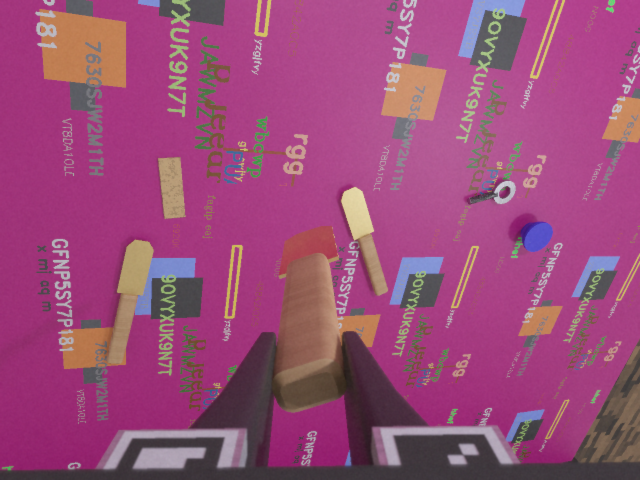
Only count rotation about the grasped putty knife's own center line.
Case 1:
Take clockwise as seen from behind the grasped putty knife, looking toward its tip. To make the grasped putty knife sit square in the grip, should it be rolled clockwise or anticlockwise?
clockwise
